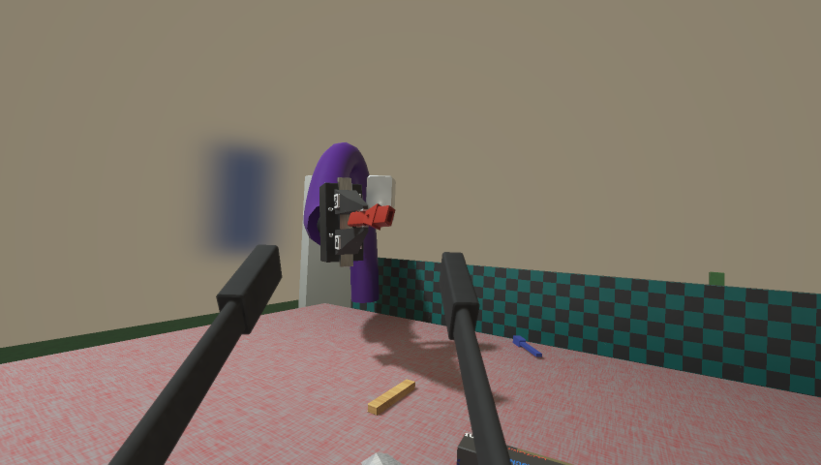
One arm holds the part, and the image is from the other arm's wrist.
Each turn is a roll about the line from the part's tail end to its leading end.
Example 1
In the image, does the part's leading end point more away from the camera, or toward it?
toward
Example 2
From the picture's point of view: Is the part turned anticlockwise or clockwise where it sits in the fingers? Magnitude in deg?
23 degrees clockwise
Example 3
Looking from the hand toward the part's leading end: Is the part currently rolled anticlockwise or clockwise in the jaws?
anticlockwise
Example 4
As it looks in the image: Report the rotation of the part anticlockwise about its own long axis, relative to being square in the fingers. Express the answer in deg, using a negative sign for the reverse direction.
-23
